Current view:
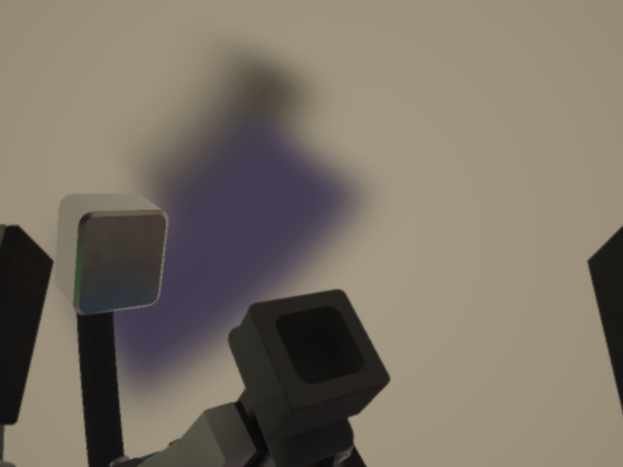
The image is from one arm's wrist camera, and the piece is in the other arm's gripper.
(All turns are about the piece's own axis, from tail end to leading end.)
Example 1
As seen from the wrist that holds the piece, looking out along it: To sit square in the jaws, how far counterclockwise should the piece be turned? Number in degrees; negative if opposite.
-4.1
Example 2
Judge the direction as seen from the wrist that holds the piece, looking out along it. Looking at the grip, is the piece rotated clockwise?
No
